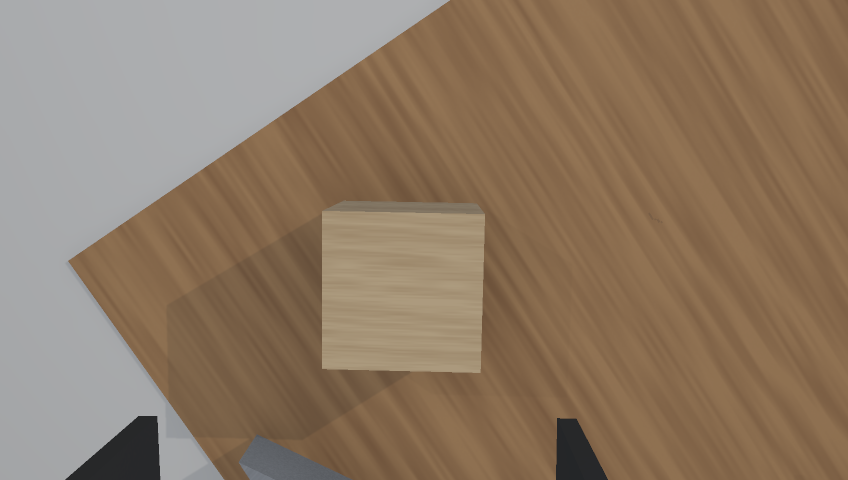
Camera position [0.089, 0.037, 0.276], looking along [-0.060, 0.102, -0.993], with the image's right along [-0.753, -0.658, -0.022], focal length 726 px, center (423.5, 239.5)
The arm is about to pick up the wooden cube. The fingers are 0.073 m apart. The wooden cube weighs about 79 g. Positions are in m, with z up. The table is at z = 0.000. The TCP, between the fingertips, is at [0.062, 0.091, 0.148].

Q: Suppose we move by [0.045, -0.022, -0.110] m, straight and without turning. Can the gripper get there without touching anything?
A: No.
